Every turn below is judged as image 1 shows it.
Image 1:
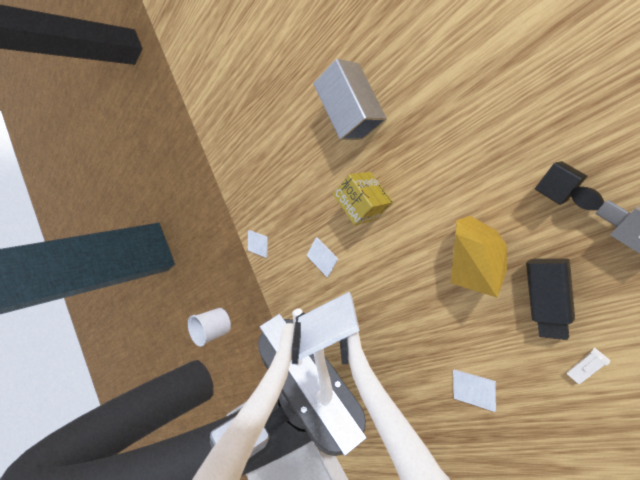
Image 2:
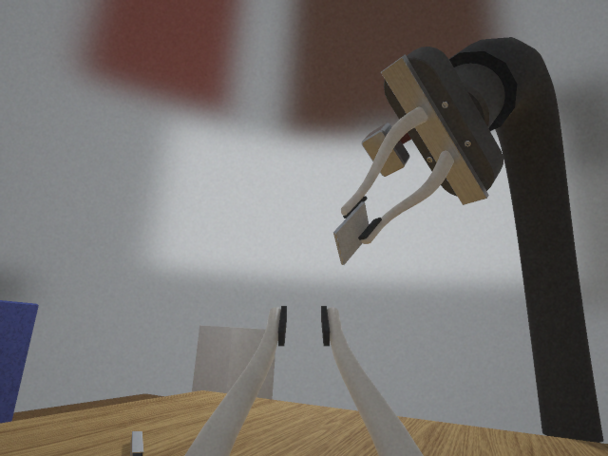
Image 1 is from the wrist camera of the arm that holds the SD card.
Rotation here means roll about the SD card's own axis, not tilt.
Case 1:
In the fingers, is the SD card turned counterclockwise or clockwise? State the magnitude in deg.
counterclockwise, 28°
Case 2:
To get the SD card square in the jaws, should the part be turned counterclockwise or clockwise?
clockwise
